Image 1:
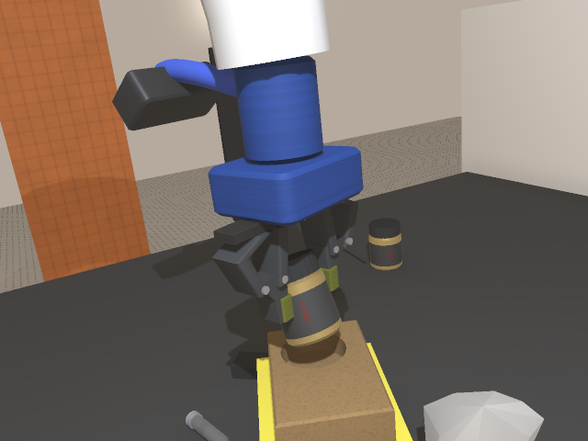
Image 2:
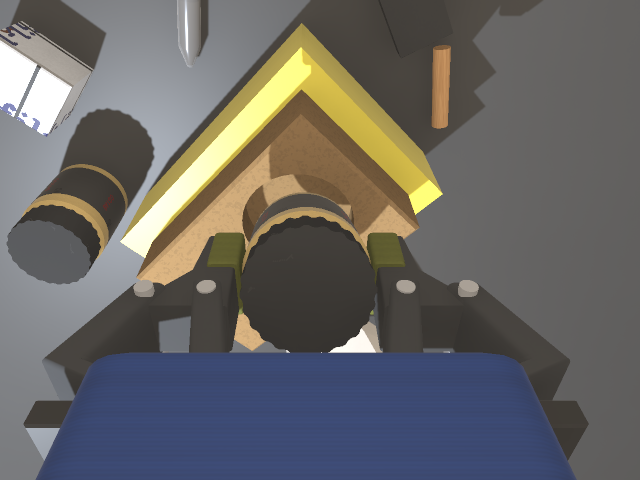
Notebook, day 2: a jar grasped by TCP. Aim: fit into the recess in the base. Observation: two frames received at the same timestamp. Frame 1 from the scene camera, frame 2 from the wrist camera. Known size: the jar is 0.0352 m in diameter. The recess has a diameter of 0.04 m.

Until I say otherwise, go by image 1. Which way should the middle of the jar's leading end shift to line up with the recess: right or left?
left
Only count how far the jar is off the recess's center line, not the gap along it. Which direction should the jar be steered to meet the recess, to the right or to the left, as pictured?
It should be steered to the left.
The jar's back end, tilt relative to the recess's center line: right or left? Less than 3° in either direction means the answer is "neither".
left
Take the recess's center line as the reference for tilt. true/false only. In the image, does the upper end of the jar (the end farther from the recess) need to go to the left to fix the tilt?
false
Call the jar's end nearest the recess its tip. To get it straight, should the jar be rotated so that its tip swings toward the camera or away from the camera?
Away from the camera
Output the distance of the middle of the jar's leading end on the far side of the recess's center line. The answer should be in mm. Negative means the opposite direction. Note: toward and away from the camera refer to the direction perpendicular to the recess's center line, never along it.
1
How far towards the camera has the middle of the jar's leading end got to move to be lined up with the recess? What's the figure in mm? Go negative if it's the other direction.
1
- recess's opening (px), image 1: (313, 349)
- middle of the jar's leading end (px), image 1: (315, 335)
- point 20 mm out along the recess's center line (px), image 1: (310, 320)
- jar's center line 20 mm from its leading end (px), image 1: (304, 304)
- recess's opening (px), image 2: (298, 224)
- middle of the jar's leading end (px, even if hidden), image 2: (303, 242)
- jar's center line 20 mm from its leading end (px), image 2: (305, 258)
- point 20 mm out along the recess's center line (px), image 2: (297, 258)
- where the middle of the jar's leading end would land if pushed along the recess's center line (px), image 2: (303, 227)
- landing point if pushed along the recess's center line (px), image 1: (317, 348)
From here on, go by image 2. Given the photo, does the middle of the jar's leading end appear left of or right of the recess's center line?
right
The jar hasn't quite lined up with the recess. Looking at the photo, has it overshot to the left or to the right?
It has overshot to the right.
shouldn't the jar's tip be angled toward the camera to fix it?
yes
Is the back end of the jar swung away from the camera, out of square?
No
